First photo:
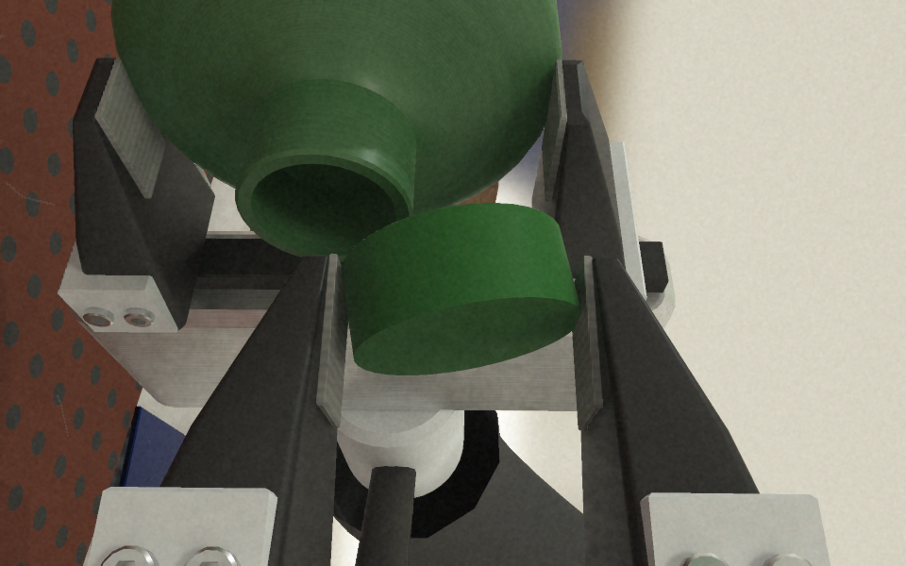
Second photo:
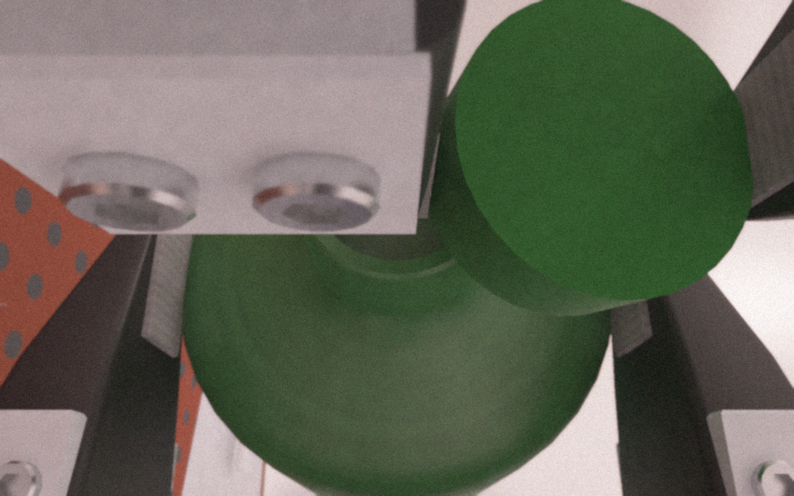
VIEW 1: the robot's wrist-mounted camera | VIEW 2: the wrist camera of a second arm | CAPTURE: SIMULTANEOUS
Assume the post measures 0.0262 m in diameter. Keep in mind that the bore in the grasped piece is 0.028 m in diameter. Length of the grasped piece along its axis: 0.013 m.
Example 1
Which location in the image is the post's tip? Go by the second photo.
[396, 185]
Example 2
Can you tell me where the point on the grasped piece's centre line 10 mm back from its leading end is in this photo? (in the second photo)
[595, 151]
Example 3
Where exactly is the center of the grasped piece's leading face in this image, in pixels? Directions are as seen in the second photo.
[553, 181]
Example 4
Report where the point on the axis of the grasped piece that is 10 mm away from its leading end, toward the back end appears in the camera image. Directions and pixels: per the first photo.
[464, 319]
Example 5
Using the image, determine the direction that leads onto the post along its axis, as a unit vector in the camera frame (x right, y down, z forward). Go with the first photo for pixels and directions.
[0.01, -0.84, 0.55]
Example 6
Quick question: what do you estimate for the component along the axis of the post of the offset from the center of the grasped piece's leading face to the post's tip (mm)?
5.6 mm
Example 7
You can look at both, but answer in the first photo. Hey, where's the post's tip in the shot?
[324, 213]
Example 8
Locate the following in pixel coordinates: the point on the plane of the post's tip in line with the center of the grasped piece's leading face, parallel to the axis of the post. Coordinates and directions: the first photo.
[452, 226]
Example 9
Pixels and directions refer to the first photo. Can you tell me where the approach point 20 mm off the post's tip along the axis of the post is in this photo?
[308, 330]
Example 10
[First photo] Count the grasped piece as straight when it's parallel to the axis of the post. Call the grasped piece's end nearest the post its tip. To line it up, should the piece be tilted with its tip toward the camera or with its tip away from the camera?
Tilt it 11° with its tip away from the camera.
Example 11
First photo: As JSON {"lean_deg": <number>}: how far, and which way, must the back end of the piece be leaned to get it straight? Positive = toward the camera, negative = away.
{"lean_deg": 11}
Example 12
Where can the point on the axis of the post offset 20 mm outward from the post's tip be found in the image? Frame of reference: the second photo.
[396, 83]
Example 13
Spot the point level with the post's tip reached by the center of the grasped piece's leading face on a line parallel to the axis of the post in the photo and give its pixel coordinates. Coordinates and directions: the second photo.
[544, 204]
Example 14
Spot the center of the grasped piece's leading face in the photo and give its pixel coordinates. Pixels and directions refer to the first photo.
[451, 256]
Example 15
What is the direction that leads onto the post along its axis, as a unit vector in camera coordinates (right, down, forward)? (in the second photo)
[0.00, 0.43, 0.90]
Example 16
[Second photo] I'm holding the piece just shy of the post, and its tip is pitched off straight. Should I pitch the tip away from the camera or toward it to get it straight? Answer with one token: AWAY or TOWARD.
TOWARD
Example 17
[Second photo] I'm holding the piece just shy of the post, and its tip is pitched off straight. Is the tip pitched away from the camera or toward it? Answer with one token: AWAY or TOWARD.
AWAY
